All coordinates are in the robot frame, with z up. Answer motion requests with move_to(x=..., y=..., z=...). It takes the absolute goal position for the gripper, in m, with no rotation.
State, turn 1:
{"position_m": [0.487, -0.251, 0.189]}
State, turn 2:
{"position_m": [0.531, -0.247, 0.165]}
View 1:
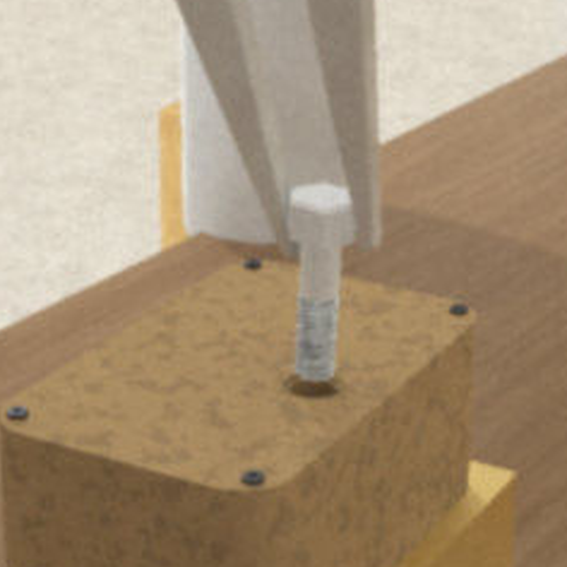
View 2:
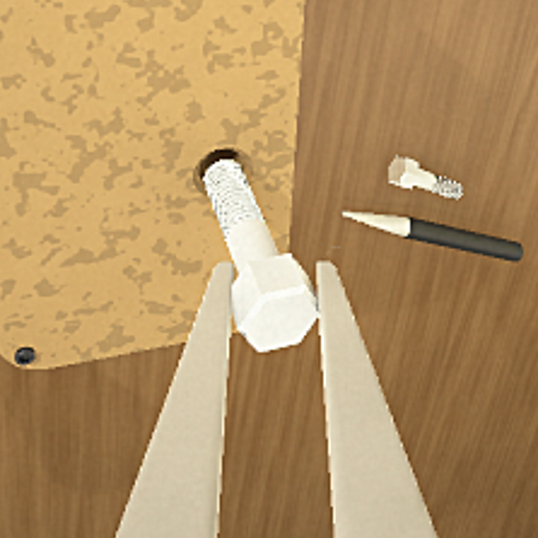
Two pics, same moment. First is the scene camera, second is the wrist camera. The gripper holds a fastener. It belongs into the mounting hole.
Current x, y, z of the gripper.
[0.531, -0.247, 0.165]
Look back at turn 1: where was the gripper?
[0.487, -0.251, 0.189]
